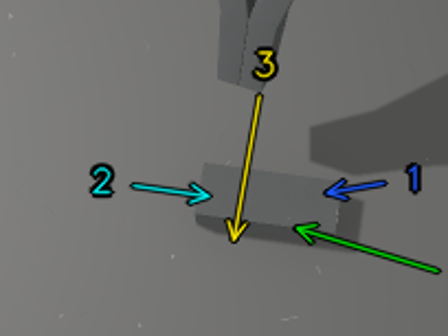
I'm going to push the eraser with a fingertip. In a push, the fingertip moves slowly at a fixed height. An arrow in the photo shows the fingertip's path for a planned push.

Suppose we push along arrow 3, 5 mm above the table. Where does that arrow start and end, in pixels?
From [259, 95] to [234, 239]

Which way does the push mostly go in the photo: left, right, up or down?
down

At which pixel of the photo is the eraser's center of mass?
[268, 203]

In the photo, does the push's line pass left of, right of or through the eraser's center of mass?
Left of it

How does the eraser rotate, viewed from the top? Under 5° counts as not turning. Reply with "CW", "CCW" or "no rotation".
CCW
